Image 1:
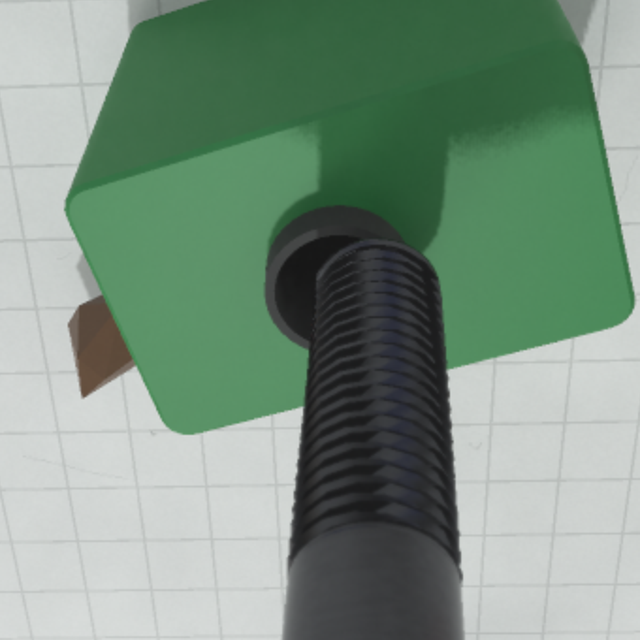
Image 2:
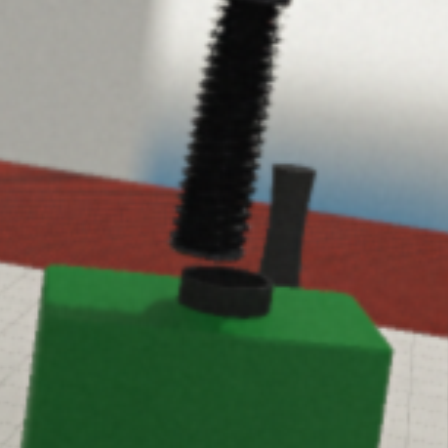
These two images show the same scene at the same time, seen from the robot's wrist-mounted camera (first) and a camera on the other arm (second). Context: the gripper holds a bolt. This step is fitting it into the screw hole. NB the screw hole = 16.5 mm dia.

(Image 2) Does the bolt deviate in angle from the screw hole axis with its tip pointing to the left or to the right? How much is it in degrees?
left, 2.6°
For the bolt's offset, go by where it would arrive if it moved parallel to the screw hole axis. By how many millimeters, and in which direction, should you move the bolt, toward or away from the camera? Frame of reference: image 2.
2.3 mm away from the camera
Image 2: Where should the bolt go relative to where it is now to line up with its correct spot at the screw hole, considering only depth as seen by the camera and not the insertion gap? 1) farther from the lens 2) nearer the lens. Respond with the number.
1
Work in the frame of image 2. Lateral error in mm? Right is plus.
-5.1 mm
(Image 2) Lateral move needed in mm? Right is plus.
5.1 mm
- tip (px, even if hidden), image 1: [377, 291]
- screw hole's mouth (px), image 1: [338, 292]
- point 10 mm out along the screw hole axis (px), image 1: [339, 333]
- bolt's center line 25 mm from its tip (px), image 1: [376, 411]
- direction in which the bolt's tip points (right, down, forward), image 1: [0.07, -0.58, 0.81]
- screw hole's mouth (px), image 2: [227, 277]
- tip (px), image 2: [205, 251]
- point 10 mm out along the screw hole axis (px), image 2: [234, 228]
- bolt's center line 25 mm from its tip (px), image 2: [228, 130]
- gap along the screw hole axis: 5.0 mm
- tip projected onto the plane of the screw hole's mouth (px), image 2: [202, 276]
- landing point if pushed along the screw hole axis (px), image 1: [376, 272]
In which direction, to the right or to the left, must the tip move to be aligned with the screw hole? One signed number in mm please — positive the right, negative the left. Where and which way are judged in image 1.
-4.9
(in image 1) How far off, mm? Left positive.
-4.9 mm
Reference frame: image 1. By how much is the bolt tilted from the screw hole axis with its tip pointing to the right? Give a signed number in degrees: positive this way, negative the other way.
2.5
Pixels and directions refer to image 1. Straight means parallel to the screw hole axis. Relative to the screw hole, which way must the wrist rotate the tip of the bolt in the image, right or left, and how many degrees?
Left, 2.5 degrees
